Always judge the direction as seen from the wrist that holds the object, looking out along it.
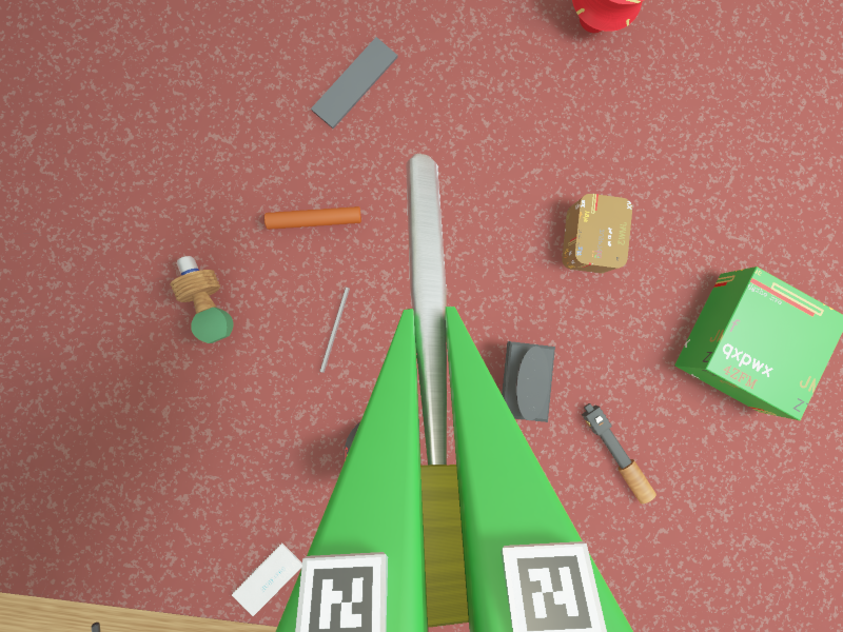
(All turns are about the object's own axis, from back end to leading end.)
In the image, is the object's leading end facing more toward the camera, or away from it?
Away
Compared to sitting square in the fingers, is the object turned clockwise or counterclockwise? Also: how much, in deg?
Clockwise, 20.0°
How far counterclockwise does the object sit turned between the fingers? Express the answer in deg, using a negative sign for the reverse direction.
-20.0
